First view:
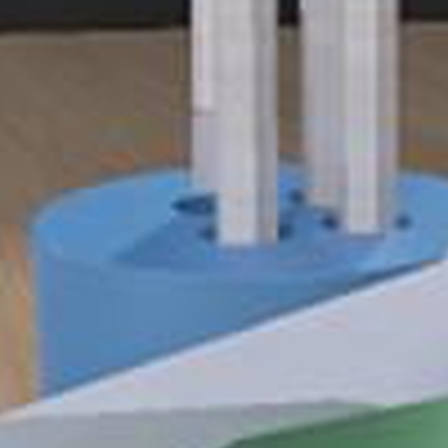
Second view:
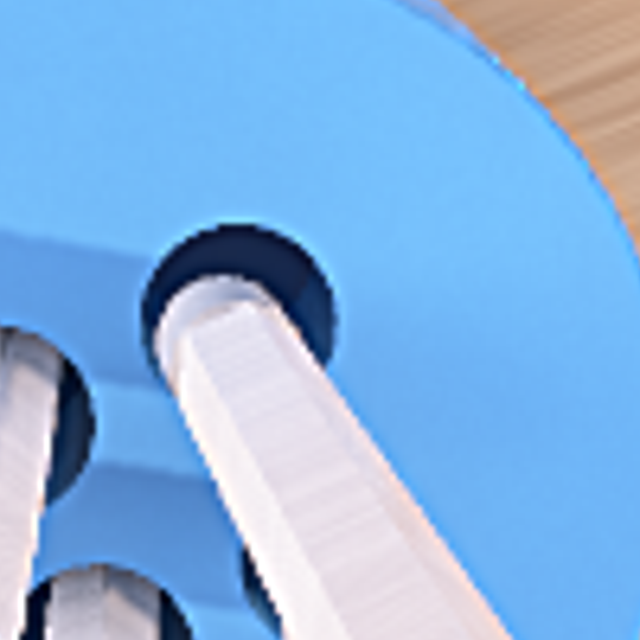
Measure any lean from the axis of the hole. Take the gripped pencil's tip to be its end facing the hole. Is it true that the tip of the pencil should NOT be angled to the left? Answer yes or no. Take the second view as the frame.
yes
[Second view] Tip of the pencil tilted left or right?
Left
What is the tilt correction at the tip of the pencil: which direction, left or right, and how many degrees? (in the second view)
Right, 5°
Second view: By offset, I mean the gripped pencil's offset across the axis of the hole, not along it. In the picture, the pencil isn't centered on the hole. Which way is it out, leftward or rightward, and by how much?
Leftward, 1.2 mm
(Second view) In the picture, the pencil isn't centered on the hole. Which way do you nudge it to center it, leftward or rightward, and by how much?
Rightward, 1.2 mm
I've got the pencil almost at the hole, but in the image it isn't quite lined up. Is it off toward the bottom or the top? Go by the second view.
bottom
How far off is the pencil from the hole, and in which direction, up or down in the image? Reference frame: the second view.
0.9 mm down
